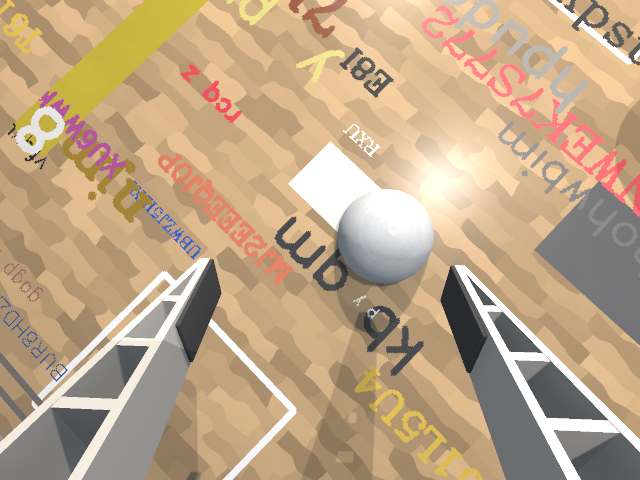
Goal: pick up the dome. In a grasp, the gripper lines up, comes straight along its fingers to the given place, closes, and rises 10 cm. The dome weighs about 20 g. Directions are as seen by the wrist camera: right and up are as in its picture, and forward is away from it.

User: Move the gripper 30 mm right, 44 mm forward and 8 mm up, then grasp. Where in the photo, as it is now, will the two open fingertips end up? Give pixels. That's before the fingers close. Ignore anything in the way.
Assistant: (306, 250) and (470, 255)

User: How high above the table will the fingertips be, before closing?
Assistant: 13 mm

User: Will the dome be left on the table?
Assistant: Yes.

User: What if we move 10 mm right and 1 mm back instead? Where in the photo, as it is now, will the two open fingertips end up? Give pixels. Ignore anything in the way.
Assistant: (244, 276) and (473, 283)

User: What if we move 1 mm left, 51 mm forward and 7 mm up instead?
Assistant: (248, 250) and (404, 255)

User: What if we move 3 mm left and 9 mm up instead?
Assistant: (210, 251) and (437, 257)

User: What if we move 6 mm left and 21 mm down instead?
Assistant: (201, 333) and (427, 341)

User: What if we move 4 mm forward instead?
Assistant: (221, 275) and (440, 281)

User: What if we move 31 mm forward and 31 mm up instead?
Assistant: (239, 200) and (417, 204)

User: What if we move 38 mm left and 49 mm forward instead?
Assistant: (175, 265) and (332, 270)
